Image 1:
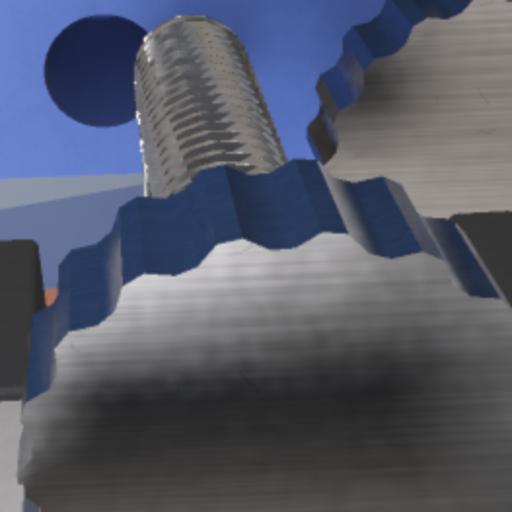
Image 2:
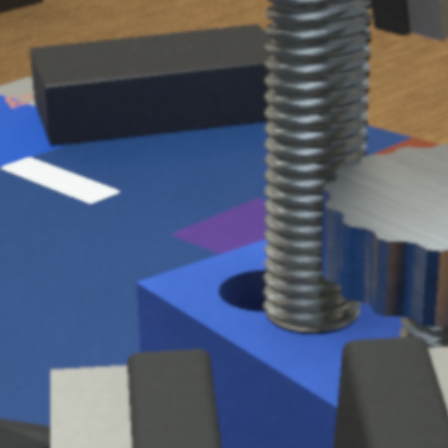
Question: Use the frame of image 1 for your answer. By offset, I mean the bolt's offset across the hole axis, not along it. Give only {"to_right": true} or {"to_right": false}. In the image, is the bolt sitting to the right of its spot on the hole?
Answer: {"to_right": true}
